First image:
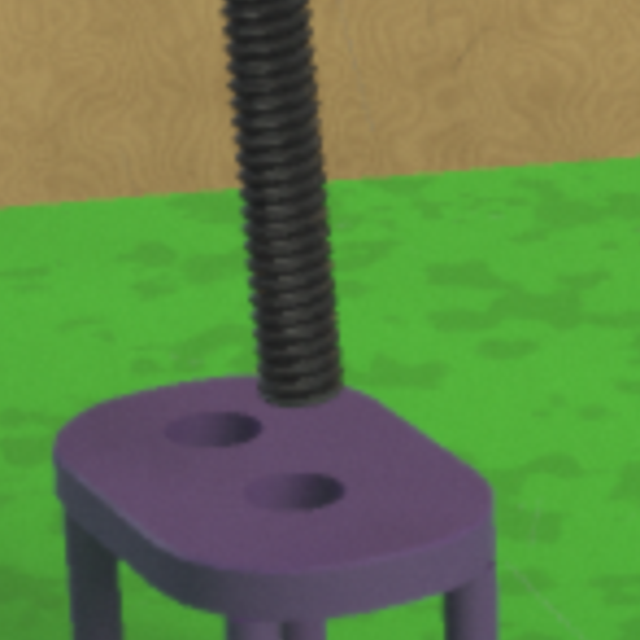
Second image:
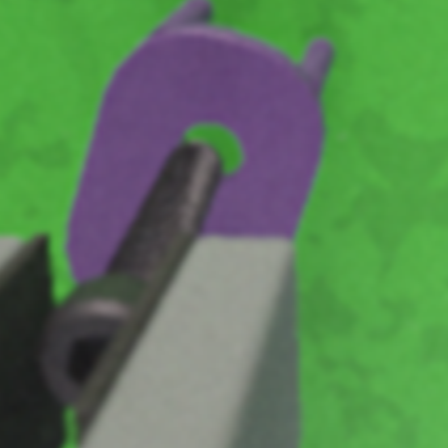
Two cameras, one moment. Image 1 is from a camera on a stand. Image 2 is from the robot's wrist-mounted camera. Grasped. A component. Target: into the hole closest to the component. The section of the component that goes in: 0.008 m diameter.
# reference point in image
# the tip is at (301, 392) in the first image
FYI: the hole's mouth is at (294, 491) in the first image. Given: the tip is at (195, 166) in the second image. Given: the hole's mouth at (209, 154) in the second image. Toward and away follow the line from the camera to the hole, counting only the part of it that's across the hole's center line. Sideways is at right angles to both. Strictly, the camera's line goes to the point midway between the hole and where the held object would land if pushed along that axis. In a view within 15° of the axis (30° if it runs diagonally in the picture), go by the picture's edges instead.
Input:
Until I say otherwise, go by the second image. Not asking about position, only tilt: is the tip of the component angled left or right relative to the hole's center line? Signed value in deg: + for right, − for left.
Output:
-2
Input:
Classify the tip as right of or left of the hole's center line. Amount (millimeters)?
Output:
0.9 mm left
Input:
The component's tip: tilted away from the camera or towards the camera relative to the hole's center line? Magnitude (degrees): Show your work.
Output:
If it were straight, the component would be seen about 21° from end-on
It's seen about 22° from end-on
Its tail end leans 22 - 21 = 1° away from the camera, so its tip points towards the camera
Answer: 1 deg towards
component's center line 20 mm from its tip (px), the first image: (281, 172)
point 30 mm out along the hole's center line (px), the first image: (278, 165)
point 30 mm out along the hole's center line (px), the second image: (165, 229)
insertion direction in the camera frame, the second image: [-0.01, -0.31, 0.95]
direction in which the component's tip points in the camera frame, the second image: [-0.04, -0.34, 0.94]
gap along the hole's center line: 9.6 mm
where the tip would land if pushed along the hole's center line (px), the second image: (208, 145)
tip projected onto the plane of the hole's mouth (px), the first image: (306, 495)
